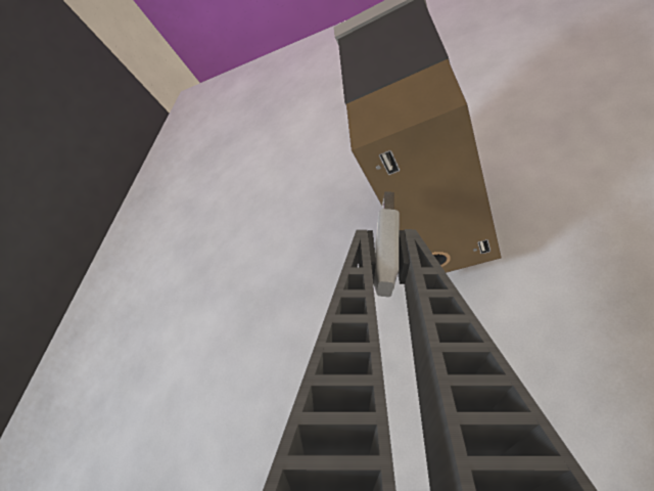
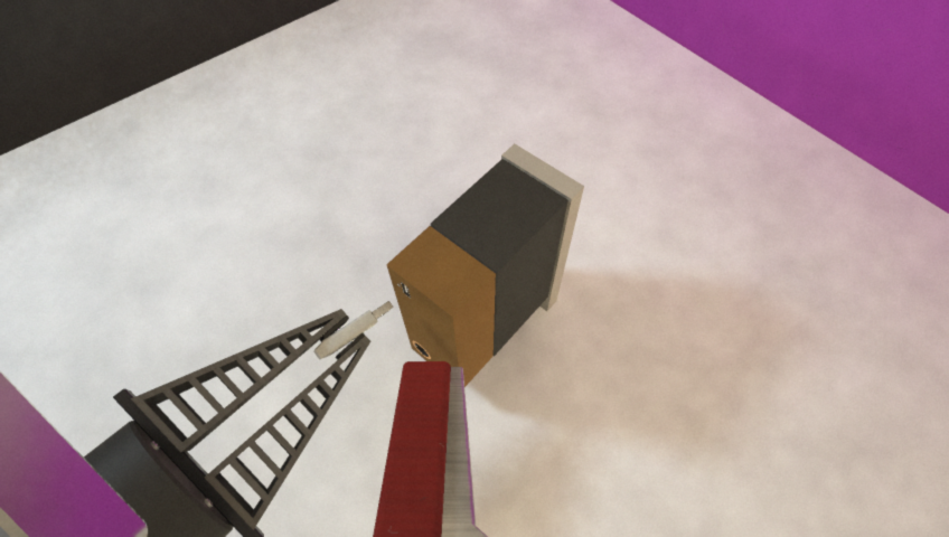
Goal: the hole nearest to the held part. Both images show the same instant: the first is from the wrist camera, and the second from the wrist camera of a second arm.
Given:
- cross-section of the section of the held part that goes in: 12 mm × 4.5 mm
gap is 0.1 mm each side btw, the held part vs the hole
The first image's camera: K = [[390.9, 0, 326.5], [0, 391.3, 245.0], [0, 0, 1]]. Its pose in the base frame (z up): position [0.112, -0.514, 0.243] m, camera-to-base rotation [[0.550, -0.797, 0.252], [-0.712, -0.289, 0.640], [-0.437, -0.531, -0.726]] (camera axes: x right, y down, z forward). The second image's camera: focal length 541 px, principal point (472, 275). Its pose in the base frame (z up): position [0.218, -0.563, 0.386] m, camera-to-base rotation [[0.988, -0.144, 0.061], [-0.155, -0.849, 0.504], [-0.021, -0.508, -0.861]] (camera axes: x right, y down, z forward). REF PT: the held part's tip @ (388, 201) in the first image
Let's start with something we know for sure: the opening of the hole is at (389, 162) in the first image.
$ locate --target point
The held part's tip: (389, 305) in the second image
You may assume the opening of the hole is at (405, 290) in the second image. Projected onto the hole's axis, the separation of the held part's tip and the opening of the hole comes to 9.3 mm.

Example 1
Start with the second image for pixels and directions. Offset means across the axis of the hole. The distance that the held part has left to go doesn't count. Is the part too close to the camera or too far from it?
Too far
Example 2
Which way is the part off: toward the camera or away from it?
Away from the camera, 14.5 mm.
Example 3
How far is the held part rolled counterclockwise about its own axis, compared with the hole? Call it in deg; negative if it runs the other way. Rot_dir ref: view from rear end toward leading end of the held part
-25
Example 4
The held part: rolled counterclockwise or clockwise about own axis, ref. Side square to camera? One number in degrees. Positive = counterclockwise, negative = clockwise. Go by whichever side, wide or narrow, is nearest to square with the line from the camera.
3
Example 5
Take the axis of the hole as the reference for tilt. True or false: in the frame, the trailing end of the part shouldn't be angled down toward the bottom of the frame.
False
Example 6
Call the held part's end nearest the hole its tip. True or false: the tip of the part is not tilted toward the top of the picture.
True
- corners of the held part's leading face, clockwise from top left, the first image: (384, 191), (394, 191), (391, 211), (381, 210)
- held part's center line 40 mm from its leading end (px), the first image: (385, 273)
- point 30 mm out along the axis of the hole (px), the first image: (399, 214)
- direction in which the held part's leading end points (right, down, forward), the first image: [0.12, -0.76, 0.63]
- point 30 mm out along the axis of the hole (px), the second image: (365, 327)
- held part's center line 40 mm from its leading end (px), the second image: (329, 346)
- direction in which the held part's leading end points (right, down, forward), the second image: [0.74, -0.52, 0.42]
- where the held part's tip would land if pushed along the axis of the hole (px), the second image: (400, 294)
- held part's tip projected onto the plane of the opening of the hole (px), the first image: (385, 186)
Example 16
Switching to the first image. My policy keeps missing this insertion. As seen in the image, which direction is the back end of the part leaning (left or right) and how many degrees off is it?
Left, 8 degrees
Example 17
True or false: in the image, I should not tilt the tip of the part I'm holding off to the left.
False
